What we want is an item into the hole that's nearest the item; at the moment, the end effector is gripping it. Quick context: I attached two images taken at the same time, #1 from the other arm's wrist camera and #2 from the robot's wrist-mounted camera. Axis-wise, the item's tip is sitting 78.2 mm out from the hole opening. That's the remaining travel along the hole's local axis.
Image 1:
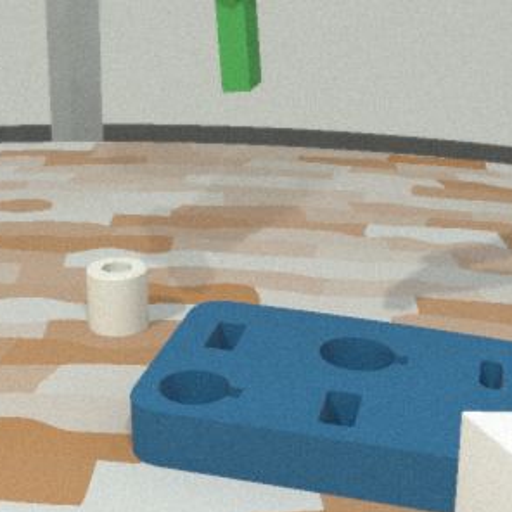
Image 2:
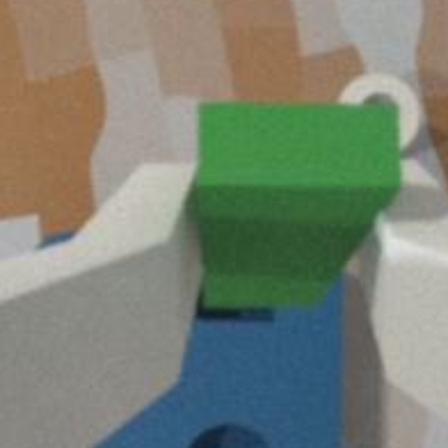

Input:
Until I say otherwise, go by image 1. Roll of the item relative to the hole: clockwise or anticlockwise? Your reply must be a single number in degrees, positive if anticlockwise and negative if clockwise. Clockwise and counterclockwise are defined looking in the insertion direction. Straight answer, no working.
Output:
2

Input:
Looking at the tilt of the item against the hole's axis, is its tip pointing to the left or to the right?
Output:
Right

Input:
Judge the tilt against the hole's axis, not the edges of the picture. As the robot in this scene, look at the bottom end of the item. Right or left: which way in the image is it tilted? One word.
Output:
right

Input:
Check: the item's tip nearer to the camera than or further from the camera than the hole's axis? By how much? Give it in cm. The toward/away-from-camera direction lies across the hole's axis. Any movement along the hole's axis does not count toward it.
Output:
0.15 cm further

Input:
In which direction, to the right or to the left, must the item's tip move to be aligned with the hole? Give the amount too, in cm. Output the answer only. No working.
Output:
0.34 cm left

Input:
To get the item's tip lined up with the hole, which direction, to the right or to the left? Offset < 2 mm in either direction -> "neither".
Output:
Left
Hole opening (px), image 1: (226, 335)
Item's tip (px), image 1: (242, 86)
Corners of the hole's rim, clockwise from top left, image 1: (219, 321), (247, 325), (232, 350), (203, 346)
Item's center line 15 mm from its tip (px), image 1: (238, 35)
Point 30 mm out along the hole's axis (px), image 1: (227, 245)
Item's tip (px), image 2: (260, 283)
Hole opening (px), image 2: (235, 302)
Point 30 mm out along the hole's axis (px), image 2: (238, 292)
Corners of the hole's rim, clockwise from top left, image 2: (196, 282), (274, 285), (273, 322), (195, 320)
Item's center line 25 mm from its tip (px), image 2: (269, 248)
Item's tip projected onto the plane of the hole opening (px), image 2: (243, 314)
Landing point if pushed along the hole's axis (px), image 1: (236, 333)
